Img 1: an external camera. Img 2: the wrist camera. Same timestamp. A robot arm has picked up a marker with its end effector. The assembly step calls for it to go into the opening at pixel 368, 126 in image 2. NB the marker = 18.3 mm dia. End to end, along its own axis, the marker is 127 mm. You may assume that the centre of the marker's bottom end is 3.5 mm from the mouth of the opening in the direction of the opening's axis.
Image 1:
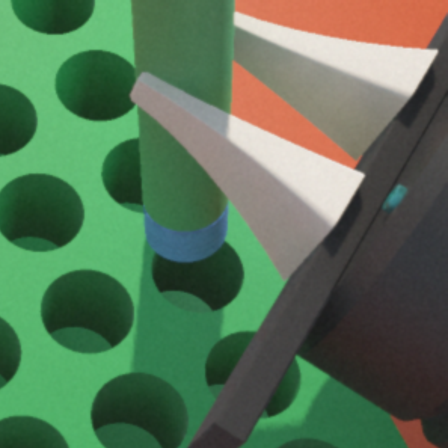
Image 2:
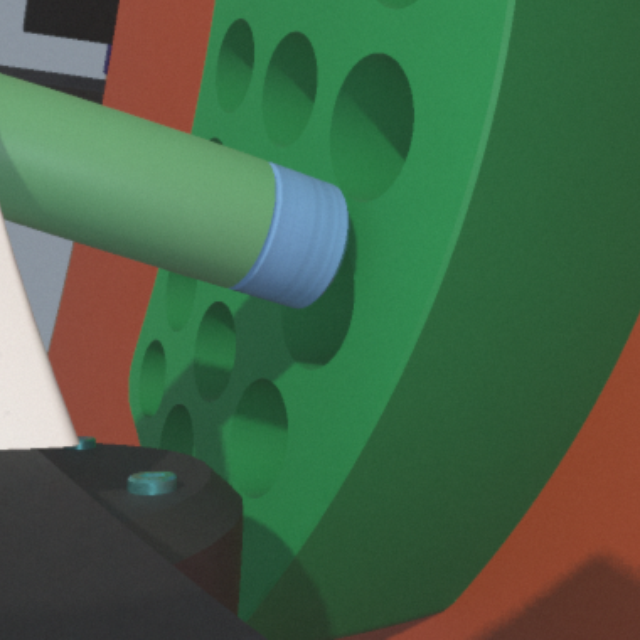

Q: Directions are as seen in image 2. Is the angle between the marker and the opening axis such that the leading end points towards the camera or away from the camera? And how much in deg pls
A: towards, 4°

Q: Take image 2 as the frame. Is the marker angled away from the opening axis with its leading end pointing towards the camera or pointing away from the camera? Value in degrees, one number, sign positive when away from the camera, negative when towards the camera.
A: -4

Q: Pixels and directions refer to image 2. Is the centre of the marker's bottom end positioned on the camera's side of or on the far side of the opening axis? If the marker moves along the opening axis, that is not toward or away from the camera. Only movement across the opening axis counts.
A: far side

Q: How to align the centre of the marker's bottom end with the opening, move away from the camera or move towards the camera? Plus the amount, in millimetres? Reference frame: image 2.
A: towards, 4.0 mm

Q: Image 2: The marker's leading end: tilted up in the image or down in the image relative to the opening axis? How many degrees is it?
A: down, 10°

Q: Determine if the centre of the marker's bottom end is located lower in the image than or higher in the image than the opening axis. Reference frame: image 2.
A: lower

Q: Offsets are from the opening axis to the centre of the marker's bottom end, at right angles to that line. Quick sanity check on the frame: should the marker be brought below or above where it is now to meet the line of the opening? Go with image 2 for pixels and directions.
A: Above

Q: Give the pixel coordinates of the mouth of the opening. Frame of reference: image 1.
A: [146, 175]

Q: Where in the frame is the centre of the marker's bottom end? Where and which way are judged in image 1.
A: [185, 230]

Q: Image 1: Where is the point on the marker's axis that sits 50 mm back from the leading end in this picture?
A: [183, 81]

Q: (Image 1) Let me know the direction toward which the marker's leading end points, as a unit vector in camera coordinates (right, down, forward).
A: [0.15, 0.49, 0.86]

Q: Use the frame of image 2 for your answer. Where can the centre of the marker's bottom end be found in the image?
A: [317, 247]

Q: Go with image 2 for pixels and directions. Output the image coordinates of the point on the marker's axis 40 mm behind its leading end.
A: [58, 164]

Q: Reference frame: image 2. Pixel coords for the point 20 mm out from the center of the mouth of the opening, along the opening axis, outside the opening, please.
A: [247, 104]

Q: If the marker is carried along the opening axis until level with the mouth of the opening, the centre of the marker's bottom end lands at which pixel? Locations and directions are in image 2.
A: [336, 249]

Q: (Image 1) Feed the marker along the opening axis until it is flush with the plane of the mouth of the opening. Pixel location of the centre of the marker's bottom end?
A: [183, 237]

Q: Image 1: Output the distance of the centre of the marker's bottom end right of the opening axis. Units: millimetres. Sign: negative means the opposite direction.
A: 12.1

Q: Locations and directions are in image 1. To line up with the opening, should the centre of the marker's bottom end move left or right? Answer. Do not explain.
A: left
